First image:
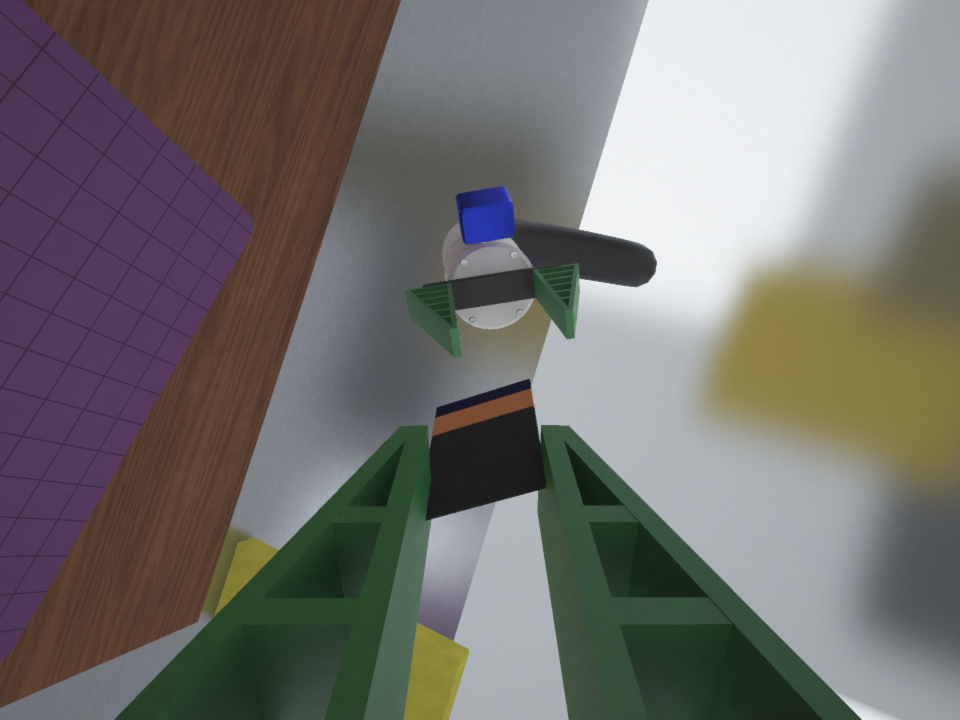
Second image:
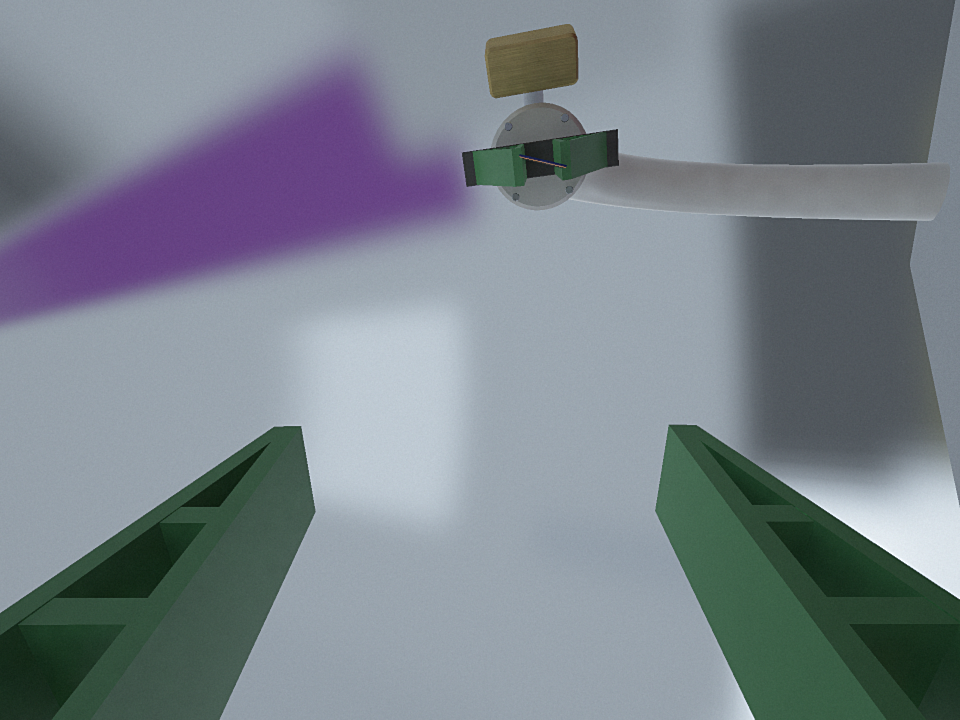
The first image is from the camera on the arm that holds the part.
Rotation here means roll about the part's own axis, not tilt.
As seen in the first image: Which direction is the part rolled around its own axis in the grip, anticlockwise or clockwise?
anticlockwise
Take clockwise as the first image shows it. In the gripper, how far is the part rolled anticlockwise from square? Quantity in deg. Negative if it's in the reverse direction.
20
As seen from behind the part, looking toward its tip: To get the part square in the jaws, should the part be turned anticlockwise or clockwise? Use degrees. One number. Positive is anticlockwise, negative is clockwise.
-20
